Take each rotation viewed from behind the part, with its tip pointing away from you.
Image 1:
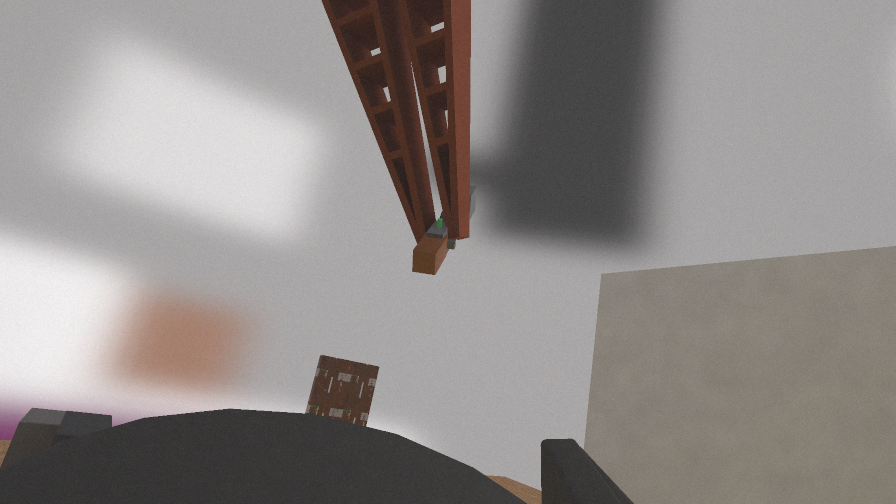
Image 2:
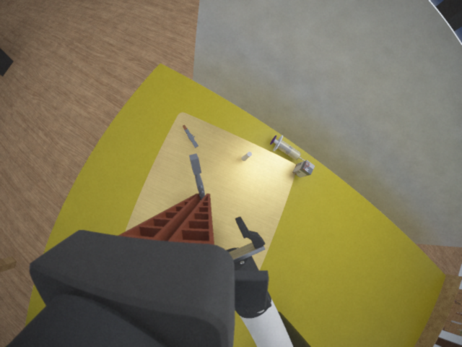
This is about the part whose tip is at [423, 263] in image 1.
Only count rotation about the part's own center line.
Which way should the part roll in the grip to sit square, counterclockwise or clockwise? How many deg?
Clockwise, 22°
